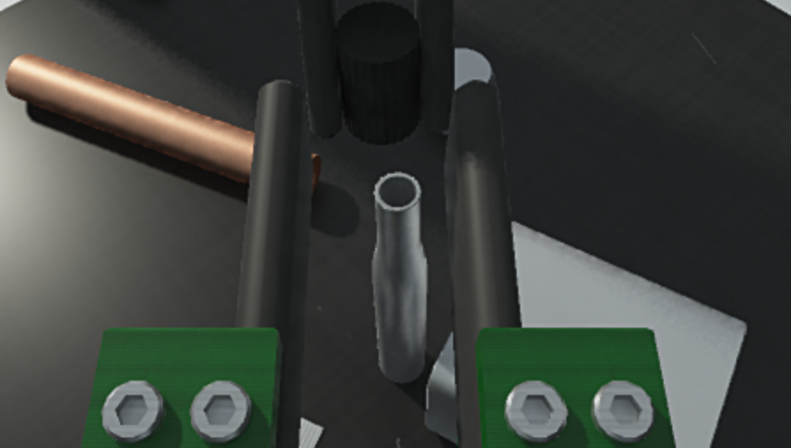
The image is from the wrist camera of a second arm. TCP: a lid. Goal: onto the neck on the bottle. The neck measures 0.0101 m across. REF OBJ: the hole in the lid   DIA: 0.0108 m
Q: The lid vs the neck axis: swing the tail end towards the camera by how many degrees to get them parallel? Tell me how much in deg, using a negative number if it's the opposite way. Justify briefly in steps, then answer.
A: If it were straight, the lid would be seen about 38° from end-on
It's seen about 39° from end-on
Its tail end leans 39 - 38 = 1° further from the camera, so its leading end points nearer to the camera
Answer: 1
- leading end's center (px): (382, 114)
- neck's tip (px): (397, 191)
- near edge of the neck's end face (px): (398, 211)
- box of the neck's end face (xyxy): [374, 172, 420, 211]
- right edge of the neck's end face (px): (420, 190)
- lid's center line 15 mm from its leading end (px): (379, 61)
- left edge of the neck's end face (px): (374, 192)
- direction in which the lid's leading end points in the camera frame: [0.04, 0.61, 0.79]
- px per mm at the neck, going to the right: 4.6
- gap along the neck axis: 26.7 mm
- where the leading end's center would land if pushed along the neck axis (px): (385, 191)
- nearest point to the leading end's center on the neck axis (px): (395, 115)
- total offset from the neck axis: 2.6 mm
